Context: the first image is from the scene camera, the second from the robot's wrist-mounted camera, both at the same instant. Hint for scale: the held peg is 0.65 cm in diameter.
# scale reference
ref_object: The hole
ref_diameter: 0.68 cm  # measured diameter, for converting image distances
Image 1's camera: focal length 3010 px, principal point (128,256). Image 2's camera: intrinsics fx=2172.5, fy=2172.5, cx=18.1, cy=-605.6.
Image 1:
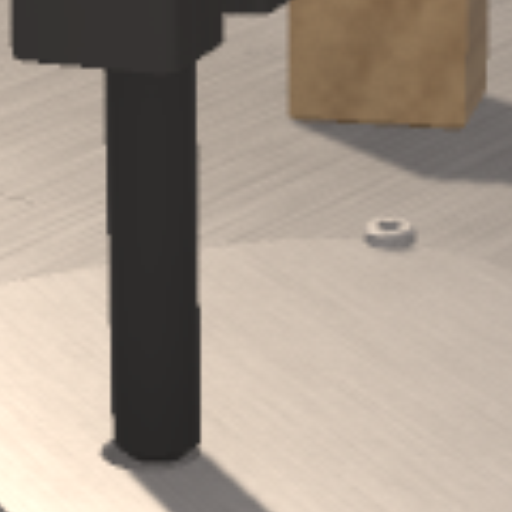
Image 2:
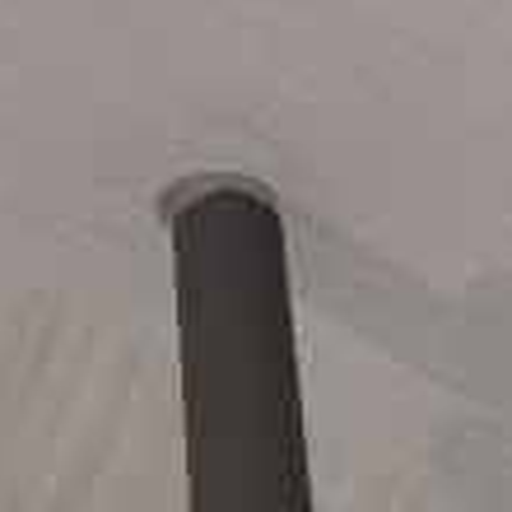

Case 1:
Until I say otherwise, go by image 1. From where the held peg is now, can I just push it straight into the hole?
Yes. It's lined up and straight, so slide it straight in.
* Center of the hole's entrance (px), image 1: (150,451)
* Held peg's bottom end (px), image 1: (157,451)
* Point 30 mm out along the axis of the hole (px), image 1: (143,56)
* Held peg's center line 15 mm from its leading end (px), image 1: (153,258)
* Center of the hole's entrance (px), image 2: (215,208)
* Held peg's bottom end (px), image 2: (225,212)
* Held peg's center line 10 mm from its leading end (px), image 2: (239,374)
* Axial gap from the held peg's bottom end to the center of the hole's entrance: 0.2 mm
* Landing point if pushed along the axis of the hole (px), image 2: (225,210)
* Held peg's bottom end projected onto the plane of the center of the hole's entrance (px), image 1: (157,453)
